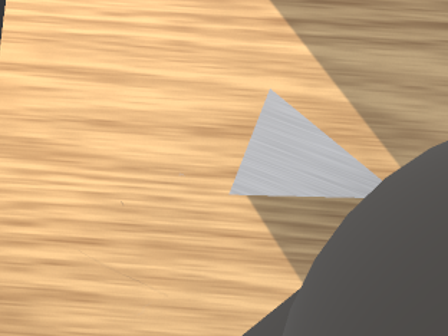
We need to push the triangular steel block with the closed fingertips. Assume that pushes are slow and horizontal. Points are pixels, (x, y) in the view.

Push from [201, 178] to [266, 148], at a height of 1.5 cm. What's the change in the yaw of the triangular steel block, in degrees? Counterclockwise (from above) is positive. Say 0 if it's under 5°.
-15
